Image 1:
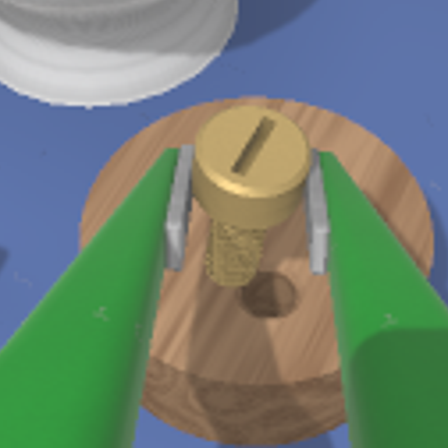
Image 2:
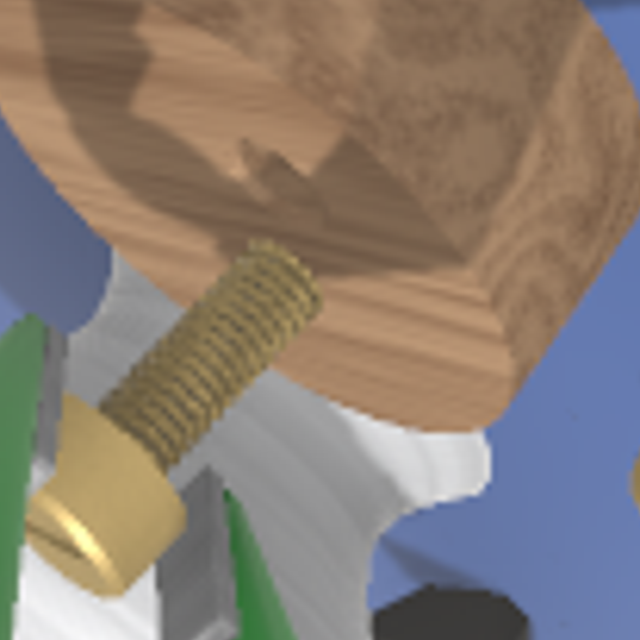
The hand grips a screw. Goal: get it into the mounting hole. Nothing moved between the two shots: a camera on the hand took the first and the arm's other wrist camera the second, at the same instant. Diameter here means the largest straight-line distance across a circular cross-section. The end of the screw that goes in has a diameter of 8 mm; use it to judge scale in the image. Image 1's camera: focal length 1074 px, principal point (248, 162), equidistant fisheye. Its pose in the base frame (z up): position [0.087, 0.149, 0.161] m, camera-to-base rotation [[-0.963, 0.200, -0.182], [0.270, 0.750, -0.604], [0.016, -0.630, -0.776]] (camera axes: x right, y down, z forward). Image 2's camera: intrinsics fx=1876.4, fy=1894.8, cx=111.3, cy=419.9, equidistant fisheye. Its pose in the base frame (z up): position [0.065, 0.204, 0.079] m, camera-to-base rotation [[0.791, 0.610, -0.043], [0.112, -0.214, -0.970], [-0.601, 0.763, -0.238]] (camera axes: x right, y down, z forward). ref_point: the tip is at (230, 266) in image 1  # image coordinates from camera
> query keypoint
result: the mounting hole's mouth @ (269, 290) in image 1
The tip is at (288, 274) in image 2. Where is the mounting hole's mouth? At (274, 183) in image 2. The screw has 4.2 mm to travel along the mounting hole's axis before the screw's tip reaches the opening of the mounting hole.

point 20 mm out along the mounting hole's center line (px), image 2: (123, 376)
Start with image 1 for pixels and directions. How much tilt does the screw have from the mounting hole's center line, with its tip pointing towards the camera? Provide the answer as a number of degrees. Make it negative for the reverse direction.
-1
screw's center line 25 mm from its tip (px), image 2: (78, 496)
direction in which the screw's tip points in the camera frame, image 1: [-0.12, 0.61, 0.78]
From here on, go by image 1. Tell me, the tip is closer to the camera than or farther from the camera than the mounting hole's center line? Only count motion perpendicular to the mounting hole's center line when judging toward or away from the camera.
farther
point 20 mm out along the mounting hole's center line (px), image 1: (273, 213)
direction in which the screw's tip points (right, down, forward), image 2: [0.67, -0.69, 0.28]
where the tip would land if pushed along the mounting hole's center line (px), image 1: (230, 281)
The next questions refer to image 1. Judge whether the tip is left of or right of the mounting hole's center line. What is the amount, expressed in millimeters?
left, 5.9 mm
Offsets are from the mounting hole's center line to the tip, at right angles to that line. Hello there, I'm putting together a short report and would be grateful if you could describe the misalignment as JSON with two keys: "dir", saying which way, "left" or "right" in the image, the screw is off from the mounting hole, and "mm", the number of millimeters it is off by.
{"dir": "left", "mm": 5.9}
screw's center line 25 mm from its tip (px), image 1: (250, 165)
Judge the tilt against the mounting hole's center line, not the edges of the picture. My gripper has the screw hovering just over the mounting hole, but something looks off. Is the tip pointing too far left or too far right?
Too far left.
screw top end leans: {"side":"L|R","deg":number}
{"side":"R","deg":6}
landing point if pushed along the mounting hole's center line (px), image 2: (317, 236)
